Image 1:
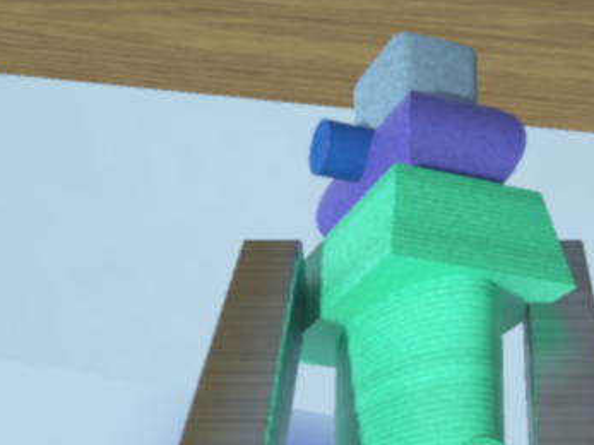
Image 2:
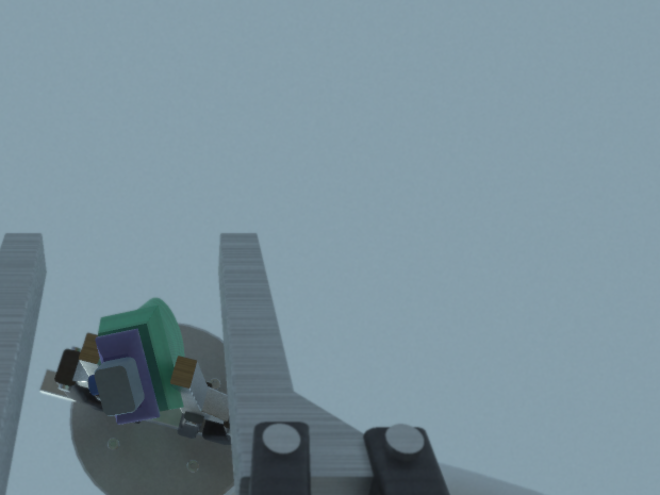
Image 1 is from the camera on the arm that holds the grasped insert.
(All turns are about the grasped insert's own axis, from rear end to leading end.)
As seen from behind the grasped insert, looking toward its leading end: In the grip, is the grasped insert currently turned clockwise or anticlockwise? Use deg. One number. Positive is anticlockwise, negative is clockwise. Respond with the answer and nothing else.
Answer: -26
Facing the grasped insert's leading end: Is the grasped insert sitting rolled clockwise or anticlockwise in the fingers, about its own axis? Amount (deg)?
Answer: anticlockwise, 26 deg
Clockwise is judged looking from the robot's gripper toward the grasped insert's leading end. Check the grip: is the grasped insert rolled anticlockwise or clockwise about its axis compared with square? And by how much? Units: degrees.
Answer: clockwise, 26 deg
